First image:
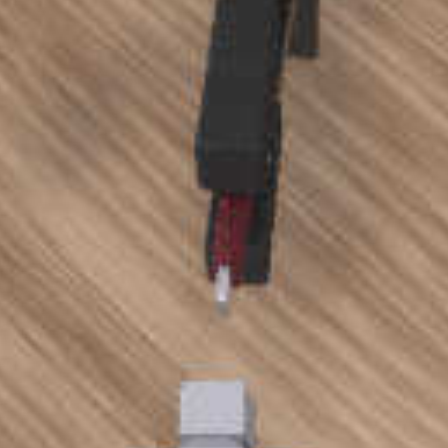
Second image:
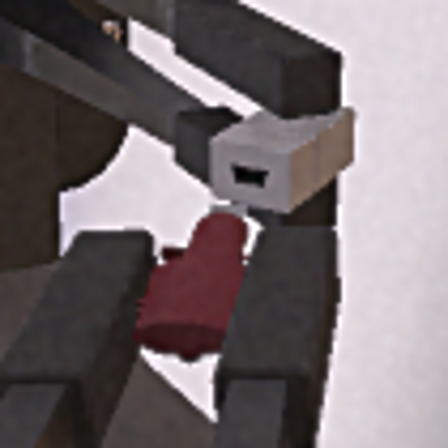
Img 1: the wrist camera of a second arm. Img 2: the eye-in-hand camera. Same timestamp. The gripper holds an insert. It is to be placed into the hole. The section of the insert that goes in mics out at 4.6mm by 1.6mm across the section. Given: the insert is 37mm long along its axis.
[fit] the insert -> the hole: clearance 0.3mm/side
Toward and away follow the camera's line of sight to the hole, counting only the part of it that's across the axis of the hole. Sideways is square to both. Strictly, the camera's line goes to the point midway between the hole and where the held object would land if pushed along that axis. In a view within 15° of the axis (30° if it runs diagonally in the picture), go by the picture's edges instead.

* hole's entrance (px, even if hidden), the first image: [220, 393]
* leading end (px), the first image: [222, 309]
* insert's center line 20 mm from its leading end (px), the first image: [234, 210]
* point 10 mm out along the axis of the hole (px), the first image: [223, 326]
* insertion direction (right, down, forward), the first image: [0.00, 0.97, -0.24]
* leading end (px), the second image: [229, 210]
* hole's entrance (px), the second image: [249, 176]
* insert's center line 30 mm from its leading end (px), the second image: [192, 311]
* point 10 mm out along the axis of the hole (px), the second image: [214, 199]
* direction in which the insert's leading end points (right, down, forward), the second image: [0.01, -0.36, 0.93]
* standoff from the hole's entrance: 14.4 mm
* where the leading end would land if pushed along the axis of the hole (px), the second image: [279, 175]
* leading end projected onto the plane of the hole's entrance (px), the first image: [218, 402]
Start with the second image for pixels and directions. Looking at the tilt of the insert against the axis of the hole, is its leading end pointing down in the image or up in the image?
up
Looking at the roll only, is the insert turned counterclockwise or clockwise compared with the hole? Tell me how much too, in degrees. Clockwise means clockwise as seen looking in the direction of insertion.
Hard to tell from this view: probably between 13° clockwise and 23° counterclockwise. A closer look or another angle would help.
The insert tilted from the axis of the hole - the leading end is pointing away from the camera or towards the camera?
away
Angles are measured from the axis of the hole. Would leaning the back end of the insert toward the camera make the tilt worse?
Yes
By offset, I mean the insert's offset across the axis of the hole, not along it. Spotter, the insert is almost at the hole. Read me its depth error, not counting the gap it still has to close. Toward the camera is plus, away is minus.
+4.0 mm
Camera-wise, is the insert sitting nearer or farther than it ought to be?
nearer
